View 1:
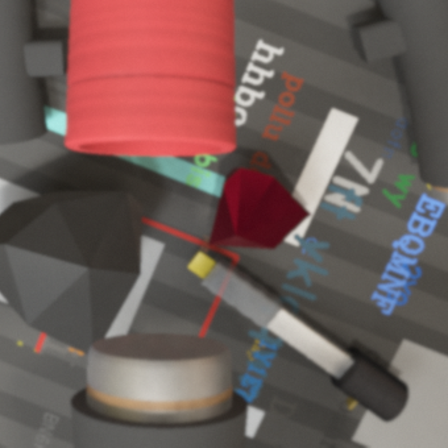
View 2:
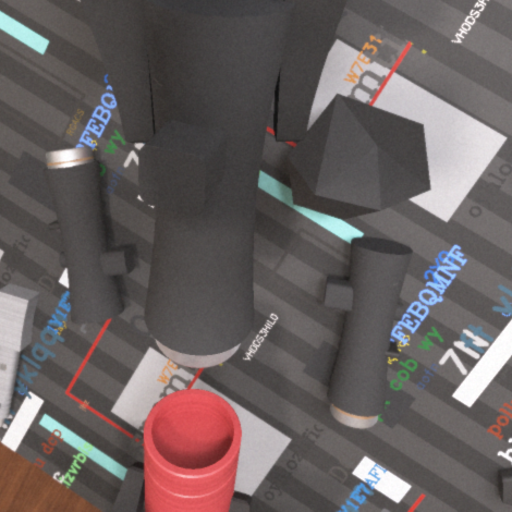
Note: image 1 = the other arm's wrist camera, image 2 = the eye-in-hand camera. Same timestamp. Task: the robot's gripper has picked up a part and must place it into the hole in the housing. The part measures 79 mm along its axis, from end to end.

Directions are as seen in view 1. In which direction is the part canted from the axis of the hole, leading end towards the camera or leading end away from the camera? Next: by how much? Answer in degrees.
1.0 degrees towards

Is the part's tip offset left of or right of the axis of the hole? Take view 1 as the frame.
right

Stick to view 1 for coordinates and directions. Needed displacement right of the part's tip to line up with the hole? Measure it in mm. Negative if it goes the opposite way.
-1.8

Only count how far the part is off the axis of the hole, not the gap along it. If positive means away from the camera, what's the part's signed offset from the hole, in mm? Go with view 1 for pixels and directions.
+6.1 mm

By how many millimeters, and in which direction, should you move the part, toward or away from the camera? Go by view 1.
6.1 mm toward the camera

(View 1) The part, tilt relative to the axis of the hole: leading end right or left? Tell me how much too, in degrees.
0.3 degrees left
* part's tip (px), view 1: (159, 345)
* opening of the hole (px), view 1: (150, 148)
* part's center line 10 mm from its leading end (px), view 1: (159, 419)
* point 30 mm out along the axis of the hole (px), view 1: (146, 367)
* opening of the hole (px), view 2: (193, 429)
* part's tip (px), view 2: (198, 334)
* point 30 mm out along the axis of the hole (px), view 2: (197, 350)
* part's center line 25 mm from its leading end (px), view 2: (203, 253)
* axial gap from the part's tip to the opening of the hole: 28.3 mm
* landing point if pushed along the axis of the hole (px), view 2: (193, 407)
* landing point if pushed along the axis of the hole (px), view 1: (161, 152)

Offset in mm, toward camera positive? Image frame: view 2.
-6.3 mm

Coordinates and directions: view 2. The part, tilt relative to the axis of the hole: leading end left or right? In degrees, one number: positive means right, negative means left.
0.0

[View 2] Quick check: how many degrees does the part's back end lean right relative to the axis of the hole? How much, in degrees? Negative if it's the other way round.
0.0
